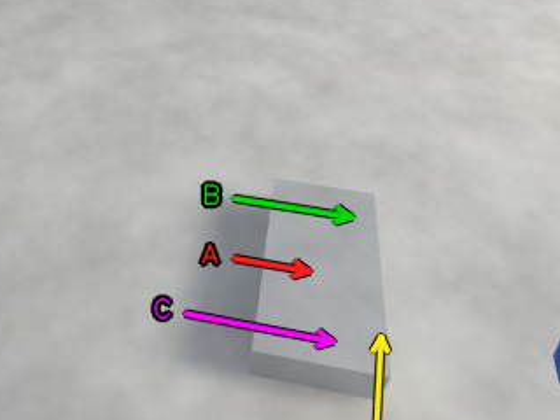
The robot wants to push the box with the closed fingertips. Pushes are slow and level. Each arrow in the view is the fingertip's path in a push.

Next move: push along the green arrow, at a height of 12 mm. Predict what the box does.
It slides, and turns clockwise by about 35° (seen from above).
